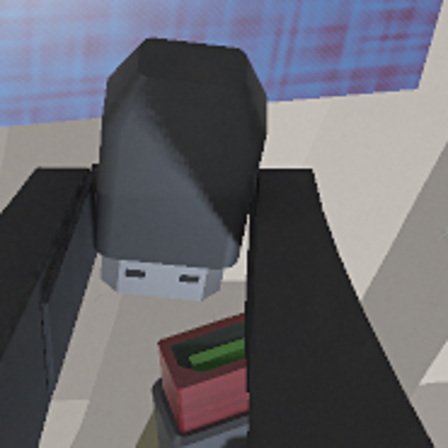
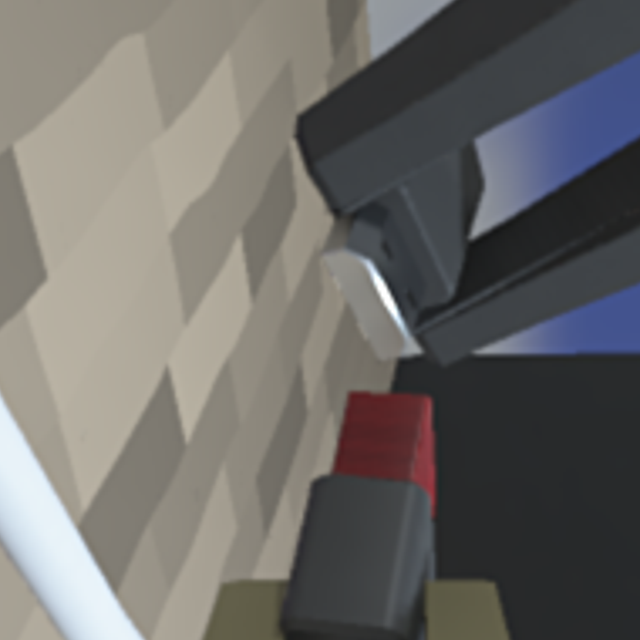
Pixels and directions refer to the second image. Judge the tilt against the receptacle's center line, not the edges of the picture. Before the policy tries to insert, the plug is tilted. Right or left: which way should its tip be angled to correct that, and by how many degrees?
Right, 5.2 degrees
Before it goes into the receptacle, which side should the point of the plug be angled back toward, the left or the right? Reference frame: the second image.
It should be angled back toward the right.
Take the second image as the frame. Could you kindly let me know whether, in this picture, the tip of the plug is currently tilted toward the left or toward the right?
The tip is tilted toward the left.
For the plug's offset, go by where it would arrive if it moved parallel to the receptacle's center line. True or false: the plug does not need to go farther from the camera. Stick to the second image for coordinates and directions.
False
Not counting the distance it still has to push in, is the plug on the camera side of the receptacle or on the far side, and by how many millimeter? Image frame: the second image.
On the camera side, 6.6 mm.
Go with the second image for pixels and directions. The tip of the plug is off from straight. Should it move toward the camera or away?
away
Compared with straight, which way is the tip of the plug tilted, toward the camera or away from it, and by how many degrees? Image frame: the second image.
Toward the camera, 7.2°
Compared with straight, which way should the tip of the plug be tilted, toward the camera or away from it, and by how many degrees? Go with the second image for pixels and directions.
Away from the camera, 7.2°
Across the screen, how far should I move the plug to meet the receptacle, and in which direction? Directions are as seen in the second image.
5.1 mm to the right
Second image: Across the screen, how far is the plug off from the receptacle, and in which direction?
5.1 mm to the left
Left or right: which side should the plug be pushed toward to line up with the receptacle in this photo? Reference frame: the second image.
right
